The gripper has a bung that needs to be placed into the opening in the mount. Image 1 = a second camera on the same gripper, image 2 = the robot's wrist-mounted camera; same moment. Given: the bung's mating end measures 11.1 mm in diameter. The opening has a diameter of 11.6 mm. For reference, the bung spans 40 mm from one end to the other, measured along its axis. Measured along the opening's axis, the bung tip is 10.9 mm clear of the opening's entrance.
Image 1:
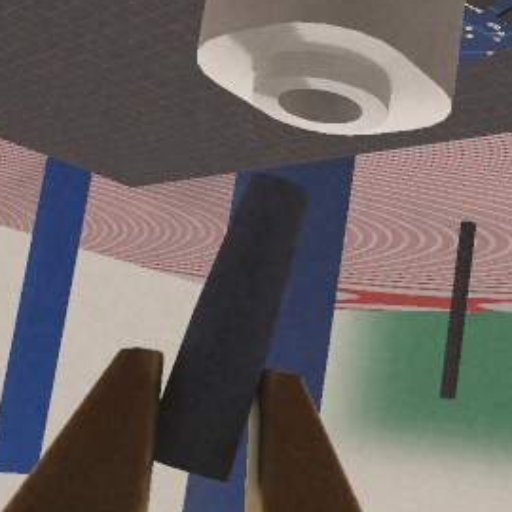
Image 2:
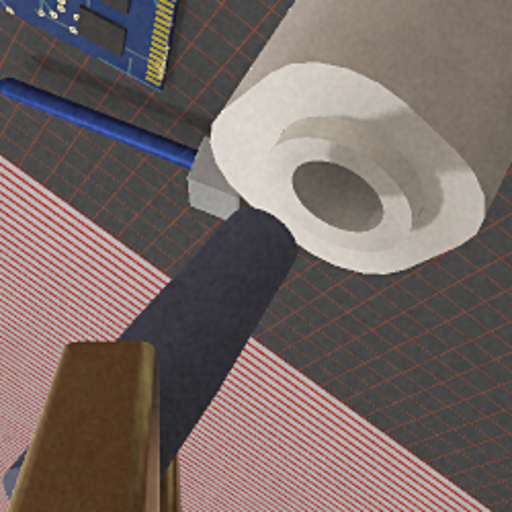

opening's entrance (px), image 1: (320,107)
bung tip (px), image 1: (280,187)
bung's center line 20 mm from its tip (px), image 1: (233,324)
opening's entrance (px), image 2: (337,197)
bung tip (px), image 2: (262,239)
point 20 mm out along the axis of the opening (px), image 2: (261,330)
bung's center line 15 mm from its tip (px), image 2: (195,329)
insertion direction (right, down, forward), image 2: [0.42, -0.77, 0.48]
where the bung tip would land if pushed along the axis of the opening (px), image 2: (304,169)
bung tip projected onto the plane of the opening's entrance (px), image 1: (291,111)

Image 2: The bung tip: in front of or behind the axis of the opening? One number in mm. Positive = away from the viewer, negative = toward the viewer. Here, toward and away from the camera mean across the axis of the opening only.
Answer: -1

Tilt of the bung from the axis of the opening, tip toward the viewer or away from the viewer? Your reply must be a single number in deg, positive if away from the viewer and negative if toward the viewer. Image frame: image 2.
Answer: 9

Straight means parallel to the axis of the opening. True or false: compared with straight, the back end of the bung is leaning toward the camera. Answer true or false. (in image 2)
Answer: true

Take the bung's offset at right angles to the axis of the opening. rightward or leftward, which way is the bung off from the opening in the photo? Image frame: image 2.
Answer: leftward

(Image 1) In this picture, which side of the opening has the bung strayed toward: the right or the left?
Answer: It has strayed toward the left.
